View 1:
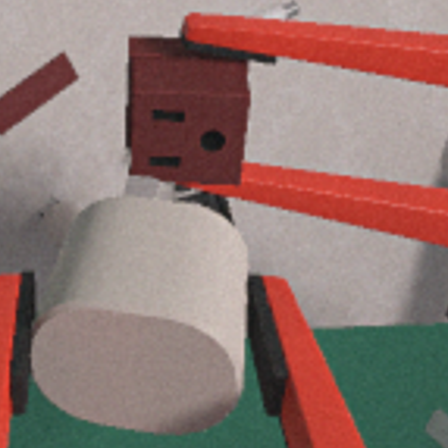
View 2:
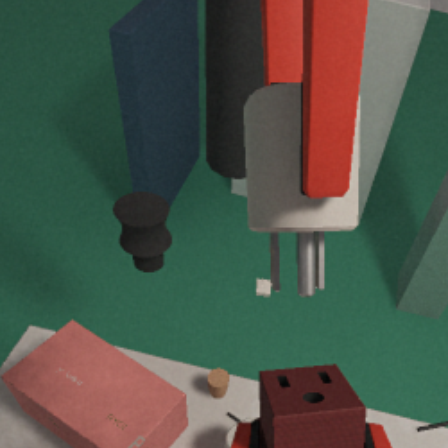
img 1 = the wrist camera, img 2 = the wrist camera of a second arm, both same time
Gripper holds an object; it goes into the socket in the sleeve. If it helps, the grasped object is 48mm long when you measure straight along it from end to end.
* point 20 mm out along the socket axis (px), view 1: (191, 186)
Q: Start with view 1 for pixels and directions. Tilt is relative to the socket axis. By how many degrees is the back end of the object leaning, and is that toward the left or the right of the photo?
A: 8°, toward the left.
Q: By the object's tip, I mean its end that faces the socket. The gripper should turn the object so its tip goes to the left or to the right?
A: So the tip goes to the left.
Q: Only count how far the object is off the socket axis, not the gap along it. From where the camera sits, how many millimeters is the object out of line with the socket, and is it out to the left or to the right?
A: 6 mm, to the left
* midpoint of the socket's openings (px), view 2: (308, 387)
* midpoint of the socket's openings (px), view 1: (188, 140)
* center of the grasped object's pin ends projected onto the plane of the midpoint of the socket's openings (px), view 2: (300, 379)
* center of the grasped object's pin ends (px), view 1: (166, 207)
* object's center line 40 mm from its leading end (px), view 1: (138, 338)
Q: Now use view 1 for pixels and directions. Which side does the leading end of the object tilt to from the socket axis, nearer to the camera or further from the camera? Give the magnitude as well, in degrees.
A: further, 2°
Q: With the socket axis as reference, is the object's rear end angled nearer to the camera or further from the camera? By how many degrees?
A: nearer, 2°
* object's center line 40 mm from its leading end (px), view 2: (299, 135)
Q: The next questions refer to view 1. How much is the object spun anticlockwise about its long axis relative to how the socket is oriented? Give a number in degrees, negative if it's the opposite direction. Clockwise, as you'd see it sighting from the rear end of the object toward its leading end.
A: 0
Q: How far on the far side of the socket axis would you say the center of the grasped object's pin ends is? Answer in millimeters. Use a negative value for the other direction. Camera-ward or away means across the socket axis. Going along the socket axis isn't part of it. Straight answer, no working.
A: 0
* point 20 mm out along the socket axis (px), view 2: (309, 322)
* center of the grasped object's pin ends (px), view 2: (301, 291)
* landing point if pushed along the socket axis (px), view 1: (164, 142)
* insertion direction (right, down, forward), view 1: [0.05, -0.48, 0.88]
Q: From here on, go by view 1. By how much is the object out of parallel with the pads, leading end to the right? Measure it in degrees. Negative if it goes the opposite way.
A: 11
